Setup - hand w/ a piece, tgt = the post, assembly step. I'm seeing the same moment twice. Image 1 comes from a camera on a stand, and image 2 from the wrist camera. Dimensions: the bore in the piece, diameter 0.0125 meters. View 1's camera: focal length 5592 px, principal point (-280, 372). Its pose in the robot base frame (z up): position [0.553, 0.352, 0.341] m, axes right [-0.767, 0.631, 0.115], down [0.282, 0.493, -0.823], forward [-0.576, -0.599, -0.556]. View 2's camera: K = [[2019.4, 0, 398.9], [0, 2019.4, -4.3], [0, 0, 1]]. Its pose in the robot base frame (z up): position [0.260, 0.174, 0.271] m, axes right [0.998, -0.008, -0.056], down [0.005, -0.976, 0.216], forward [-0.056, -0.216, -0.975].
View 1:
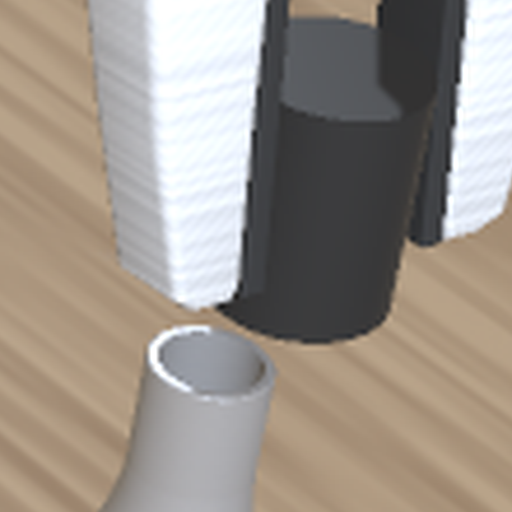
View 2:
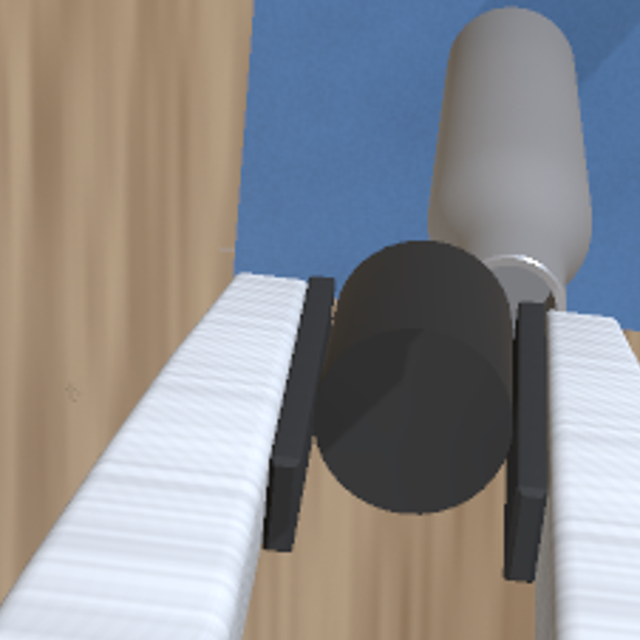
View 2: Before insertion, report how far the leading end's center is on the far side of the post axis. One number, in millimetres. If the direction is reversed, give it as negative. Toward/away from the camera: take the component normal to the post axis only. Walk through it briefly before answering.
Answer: View 2: leading end at (423, 323), post at (508, 310)
View 1: leading end at (293, 290), post at (211, 361)
Let g be the gap along the axis, d the offset away from view 2's camera, and s the offset to the right in view 2
s ≈ -7.8 mm
In view 2 it looks 1.3 mm out along the axis: 0.36 g + 0.93 d + 0.05 s = 1.3
In view 1 it looks 7.0 mm out along the axis: 0.84 g + 0.37 d - 0.39 s = 7.0
Solving: g = 4.7 mm, d = 0.0 mm
=> 0.0
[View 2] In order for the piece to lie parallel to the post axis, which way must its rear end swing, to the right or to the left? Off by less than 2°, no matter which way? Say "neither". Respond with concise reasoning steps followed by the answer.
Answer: Leading end at (423, 323)
20 mm back along its center line: (413, 415)
If it were straight, that would be at (412, 415)
The difference has a component of 1.3 px to the right
At about 12.33 px/mm, that's 1.3 / 12.33 = 0.1 mm
Its rear end leans asin(0.1 / 20) = 0° that way
=> neither
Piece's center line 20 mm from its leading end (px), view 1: (335, 81)
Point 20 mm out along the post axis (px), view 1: (252, 153)
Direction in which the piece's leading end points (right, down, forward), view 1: [-0.11, 0.82, 0.56]
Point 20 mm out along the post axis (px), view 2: (508, 398)
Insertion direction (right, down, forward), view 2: [0.06, -0.22, 0.97]
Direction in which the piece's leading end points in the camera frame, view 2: [0.05, -0.22, 0.97]
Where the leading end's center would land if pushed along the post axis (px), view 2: (425, 304)
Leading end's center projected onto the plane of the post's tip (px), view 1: (283, 338)
